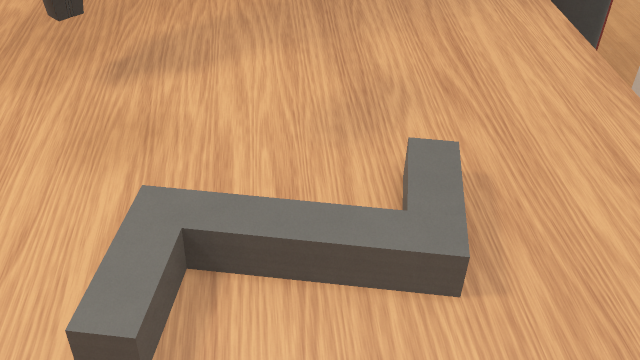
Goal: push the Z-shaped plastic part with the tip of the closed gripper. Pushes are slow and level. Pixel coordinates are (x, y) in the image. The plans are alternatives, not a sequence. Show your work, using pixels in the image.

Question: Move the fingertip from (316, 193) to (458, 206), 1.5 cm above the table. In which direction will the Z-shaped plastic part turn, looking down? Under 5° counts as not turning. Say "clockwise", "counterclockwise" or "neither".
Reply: Center of mass: (296, 239)
Looking along the push, its line passes 3.5 cm left of the center of mass.
Pushing on the left turns it clockwise.
Answer: clockwise

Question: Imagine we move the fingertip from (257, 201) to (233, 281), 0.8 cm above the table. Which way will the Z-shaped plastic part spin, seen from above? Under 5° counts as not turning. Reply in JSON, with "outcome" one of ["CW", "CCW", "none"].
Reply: Center of mass: (296, 239)
Looking along the push, its line passes 2.5 cm right of the center of mass.
Pushing on the right turns it counterclockwise.
Answer: {"outcome": "CCW"}
